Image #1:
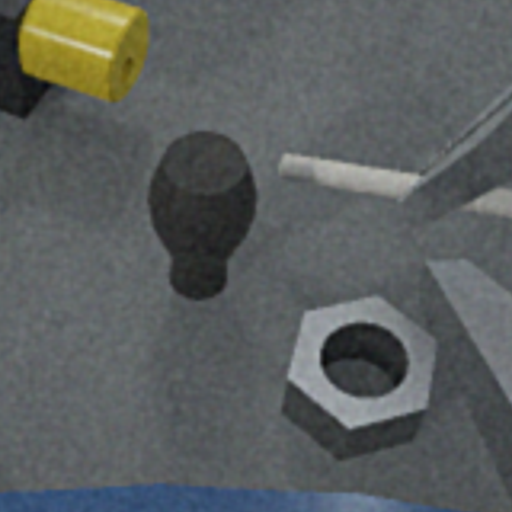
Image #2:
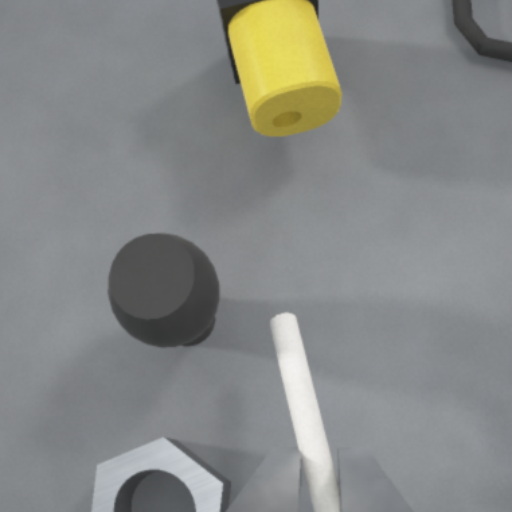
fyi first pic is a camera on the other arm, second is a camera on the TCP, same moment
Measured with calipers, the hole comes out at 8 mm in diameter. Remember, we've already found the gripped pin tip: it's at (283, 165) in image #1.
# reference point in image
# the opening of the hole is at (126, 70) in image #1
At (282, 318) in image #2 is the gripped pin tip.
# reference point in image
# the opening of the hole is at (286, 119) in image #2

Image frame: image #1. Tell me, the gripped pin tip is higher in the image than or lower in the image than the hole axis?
lower

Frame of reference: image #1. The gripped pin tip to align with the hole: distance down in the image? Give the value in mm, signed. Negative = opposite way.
-11

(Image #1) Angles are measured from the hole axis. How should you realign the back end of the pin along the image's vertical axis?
Tilt it down

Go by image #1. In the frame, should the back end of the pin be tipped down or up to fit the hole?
down

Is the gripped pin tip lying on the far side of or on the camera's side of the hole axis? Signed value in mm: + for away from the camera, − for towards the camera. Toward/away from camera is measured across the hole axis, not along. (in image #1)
-9

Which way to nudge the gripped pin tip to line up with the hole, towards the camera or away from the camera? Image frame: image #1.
away

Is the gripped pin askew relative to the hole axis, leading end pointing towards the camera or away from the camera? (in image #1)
away

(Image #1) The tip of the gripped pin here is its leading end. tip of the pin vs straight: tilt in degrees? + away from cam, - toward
+12°
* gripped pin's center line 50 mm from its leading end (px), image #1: (474, 197)
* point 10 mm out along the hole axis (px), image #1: (159, 81)
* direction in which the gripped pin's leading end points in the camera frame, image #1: [-0.87, -0.12, 0.48]
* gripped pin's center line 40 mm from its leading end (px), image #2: (321, 479)
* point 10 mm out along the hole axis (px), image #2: (296, 152)
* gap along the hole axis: 51 mm
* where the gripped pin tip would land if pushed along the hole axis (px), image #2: (234, 132)
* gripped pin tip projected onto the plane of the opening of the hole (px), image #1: (103, 103)

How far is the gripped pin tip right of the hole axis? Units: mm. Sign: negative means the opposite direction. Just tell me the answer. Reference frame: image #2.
-14

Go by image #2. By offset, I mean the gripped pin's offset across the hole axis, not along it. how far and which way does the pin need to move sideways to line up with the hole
14 mm right
